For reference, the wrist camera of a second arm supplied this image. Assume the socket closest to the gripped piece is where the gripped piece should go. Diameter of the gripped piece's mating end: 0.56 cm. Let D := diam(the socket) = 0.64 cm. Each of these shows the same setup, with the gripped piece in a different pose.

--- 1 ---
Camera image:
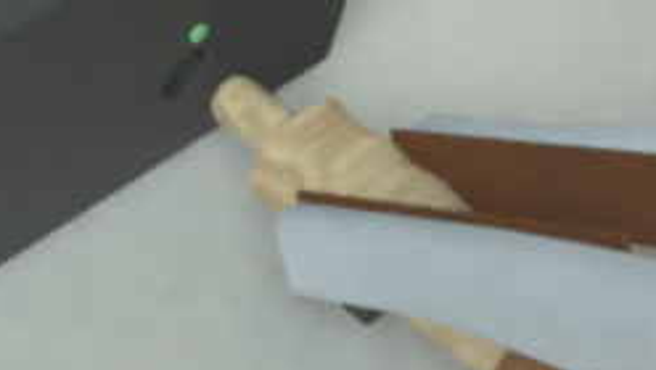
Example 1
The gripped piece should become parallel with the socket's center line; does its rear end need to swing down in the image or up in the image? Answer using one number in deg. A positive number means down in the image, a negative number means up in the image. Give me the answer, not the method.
2
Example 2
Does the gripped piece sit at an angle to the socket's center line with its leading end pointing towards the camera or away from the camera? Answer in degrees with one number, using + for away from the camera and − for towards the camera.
0
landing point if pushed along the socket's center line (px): (203, 74)

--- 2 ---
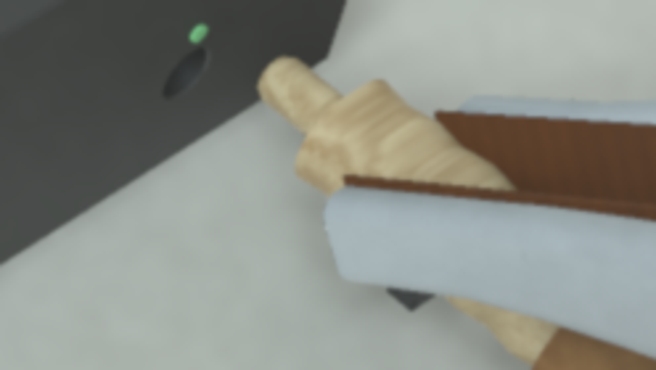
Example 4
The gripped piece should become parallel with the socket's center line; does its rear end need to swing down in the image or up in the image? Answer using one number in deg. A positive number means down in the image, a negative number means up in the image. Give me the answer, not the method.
1
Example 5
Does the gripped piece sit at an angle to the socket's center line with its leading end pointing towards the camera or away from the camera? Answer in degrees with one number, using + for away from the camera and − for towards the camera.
2
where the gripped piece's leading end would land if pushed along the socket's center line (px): (232, 40)

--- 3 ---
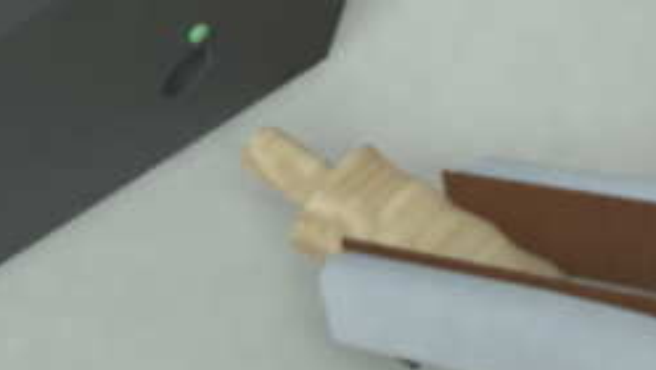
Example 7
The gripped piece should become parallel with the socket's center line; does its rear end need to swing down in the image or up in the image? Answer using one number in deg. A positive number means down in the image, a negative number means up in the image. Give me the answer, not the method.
7
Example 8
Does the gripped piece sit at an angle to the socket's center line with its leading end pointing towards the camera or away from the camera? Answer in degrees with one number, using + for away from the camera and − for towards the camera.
-5
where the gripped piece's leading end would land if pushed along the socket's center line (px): (183, 82)

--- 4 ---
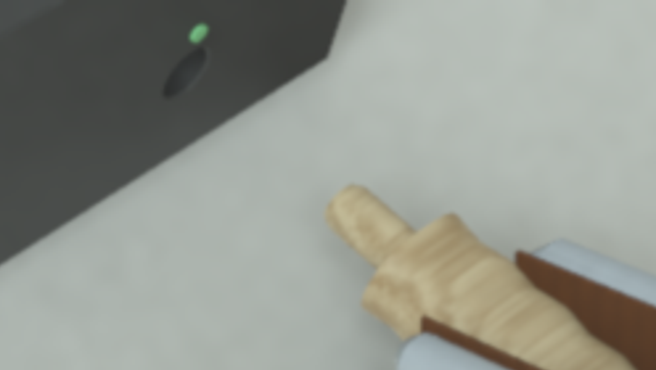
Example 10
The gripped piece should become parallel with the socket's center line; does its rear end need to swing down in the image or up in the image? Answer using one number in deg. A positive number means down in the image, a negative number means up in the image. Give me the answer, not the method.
0
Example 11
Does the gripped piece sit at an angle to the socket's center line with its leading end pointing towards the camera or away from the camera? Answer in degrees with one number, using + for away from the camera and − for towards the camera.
0
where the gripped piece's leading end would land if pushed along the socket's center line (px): (198, 77)

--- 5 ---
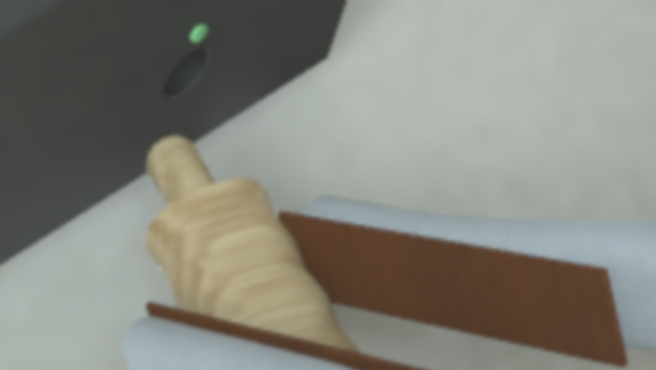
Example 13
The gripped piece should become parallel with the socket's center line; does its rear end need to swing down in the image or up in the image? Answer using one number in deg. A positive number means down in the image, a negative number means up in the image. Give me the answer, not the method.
-14
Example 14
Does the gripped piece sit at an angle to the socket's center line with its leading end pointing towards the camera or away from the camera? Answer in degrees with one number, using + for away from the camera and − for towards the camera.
15
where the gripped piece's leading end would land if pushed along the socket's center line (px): (125, 114)

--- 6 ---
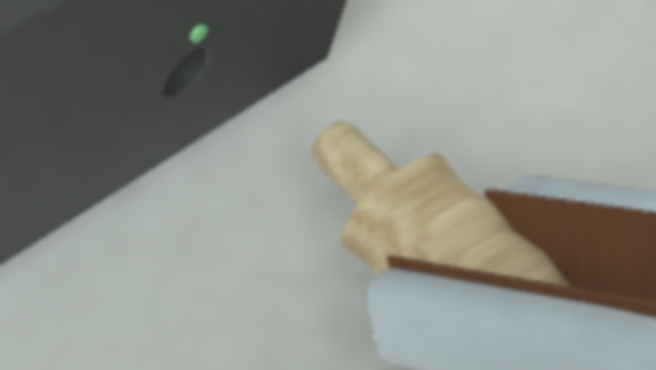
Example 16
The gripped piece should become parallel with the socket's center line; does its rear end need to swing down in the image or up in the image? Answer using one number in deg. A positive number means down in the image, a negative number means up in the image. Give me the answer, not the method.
-3
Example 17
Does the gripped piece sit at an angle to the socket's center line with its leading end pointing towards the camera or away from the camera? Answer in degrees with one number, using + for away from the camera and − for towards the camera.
2
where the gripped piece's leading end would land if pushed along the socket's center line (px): (217, 43)

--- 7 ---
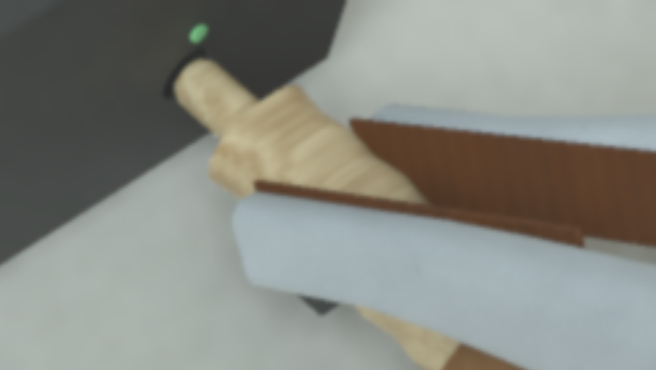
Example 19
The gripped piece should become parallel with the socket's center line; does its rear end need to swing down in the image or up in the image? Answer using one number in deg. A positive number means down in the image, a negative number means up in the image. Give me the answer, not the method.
0
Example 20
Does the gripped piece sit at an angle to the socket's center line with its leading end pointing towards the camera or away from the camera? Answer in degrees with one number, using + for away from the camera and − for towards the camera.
0
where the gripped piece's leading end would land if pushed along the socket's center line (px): (186, 73)
